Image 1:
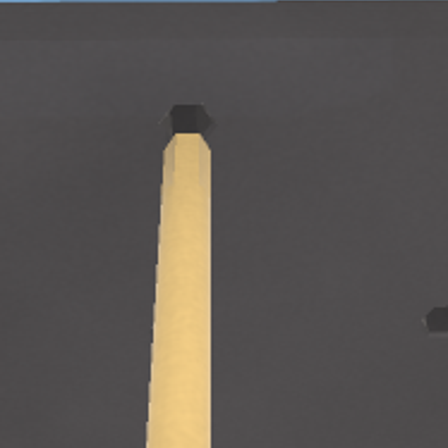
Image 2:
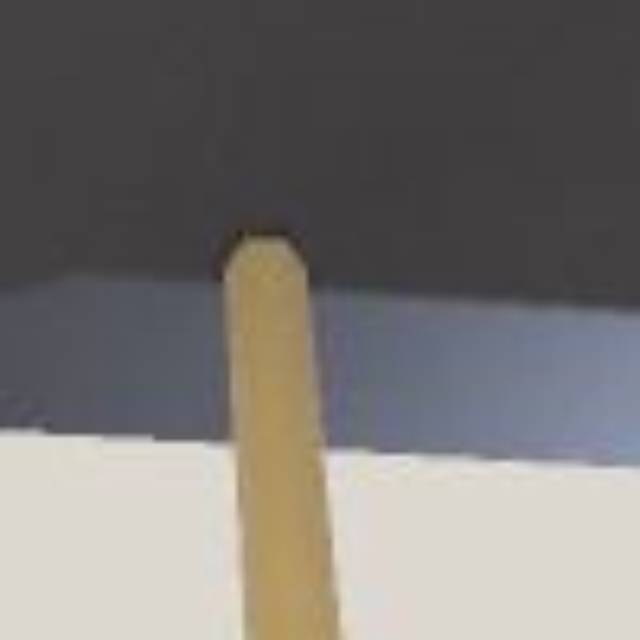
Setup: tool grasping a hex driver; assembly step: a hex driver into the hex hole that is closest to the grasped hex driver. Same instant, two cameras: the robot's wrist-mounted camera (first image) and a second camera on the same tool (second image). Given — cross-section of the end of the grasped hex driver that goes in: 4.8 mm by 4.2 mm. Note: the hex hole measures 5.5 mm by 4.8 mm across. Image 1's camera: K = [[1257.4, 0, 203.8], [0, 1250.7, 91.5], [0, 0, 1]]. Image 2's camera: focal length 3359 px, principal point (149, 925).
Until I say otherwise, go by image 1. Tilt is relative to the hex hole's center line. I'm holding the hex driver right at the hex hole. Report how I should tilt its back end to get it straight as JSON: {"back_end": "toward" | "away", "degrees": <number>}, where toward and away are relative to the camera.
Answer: {"back_end": "away", "degrees": 10.1}

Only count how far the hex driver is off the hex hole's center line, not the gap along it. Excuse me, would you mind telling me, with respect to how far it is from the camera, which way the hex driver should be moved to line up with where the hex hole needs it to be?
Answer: Nearer the camera

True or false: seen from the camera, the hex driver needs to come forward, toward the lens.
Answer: True
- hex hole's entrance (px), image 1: (187, 125)
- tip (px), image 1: (187, 148)
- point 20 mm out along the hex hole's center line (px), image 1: (203, 260)
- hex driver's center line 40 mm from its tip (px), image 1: (179, 417)
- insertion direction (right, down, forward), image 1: [-0.09, -0.62, 0.78]
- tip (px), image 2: (264, 268)
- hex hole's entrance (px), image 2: (264, 268)
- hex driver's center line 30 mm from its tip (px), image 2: (285, 539)
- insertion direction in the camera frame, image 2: [0.08, -0.49, 0.87]
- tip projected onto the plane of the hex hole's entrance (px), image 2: (267, 253)
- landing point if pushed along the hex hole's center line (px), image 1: (185, 131)

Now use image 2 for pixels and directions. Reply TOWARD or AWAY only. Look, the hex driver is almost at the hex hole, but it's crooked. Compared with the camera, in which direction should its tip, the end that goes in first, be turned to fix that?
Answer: AWAY

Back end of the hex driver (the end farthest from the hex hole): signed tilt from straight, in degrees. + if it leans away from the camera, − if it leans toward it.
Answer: 8.8°
